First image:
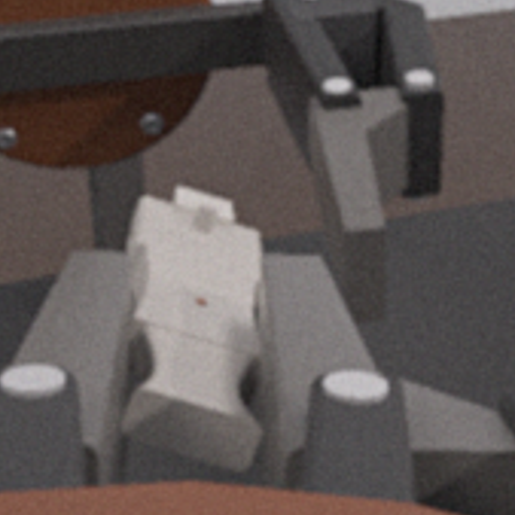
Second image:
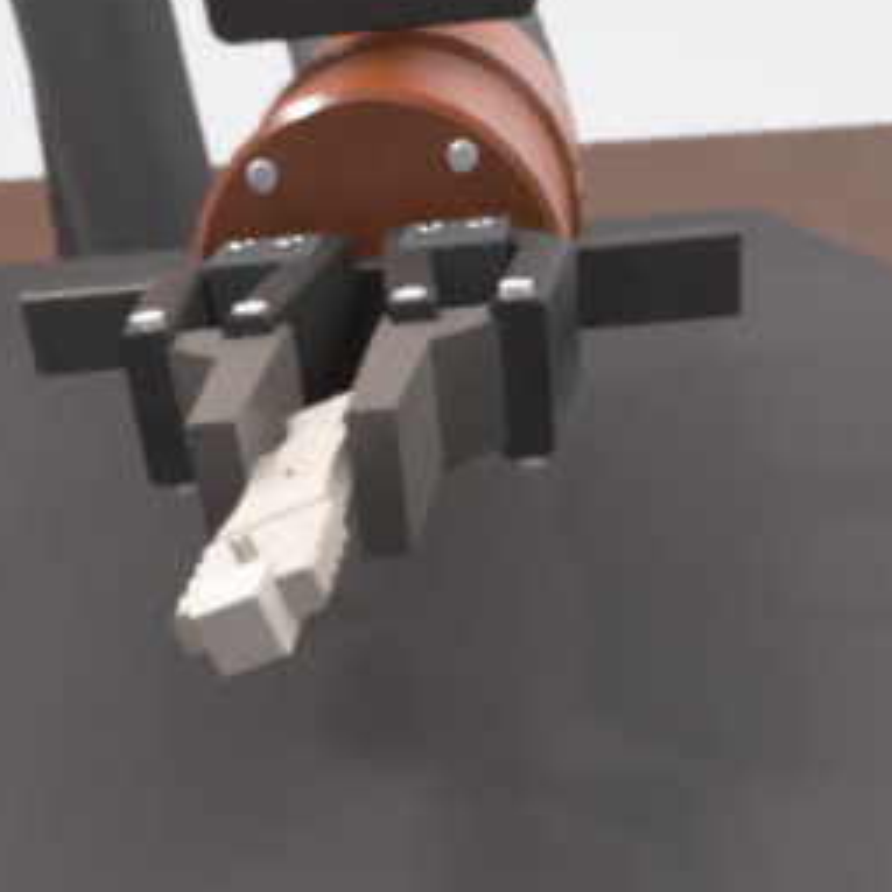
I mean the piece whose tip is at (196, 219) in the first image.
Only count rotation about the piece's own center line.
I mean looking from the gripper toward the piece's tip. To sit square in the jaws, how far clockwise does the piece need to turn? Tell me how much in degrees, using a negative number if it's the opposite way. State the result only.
-17
